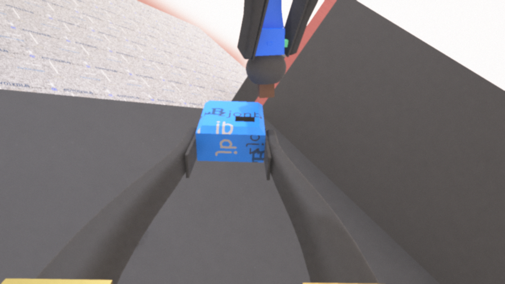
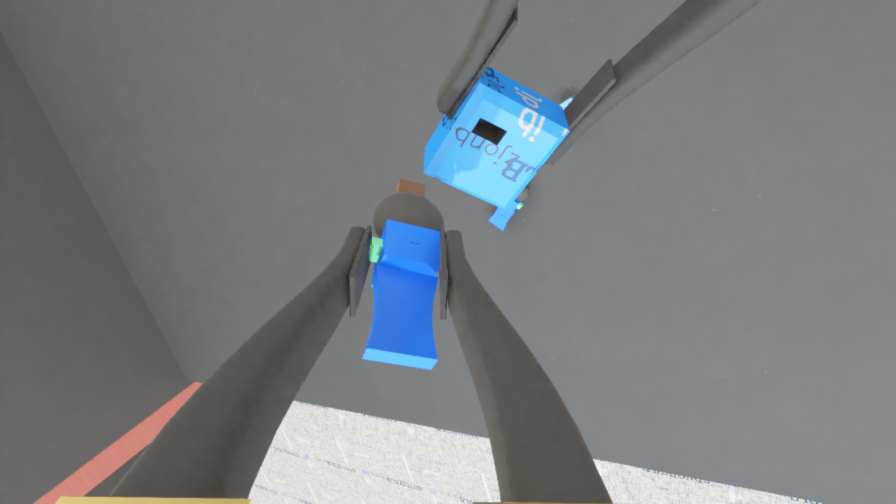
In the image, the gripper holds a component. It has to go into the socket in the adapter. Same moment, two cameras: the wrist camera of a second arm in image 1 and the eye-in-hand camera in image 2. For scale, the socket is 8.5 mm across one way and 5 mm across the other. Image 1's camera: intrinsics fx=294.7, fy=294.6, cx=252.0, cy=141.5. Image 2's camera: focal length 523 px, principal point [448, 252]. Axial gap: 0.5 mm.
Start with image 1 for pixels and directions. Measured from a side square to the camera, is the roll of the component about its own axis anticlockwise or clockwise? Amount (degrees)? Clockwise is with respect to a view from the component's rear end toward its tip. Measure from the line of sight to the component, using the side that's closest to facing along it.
Can't tell exactly from this view: probably between 9.0° clockwise and 22.0° anticlockwise. I'd look again from closer, or from another side.
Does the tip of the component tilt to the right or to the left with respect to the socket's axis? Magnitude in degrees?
Right, 3.7°
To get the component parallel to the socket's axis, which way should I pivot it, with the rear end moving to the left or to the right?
Right
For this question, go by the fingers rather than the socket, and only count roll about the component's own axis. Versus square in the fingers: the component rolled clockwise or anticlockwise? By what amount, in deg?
Clockwise, 15.8°
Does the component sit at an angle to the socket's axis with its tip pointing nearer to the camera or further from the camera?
Nearer
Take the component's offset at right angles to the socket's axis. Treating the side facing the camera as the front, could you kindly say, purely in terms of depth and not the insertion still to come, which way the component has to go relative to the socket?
Toward the front
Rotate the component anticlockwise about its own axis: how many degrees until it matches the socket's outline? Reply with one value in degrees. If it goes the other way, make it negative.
-9.8
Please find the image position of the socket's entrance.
[245, 119]
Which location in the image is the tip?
[266, 96]
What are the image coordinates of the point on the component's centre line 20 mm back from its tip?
[266, 56]
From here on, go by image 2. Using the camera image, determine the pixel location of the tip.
[410, 186]
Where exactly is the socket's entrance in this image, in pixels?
[489, 131]
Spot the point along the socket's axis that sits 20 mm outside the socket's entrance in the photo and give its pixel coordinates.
[493, 175]
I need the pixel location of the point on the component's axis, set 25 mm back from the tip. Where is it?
[406, 252]
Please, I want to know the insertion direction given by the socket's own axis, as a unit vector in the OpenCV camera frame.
[0.00, -0.69, 0.73]
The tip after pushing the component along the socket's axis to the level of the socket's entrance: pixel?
[410, 185]
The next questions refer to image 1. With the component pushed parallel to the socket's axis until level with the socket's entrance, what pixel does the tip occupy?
[265, 97]
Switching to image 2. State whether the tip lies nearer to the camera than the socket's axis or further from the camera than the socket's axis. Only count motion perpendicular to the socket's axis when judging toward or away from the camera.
Further
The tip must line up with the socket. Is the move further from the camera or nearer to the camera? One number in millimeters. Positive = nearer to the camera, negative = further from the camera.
17.7
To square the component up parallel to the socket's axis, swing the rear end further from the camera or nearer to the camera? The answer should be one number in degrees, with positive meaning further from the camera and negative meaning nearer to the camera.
-6.8
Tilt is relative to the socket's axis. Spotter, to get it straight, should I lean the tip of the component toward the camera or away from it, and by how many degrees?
Away from the camera, 6.8°
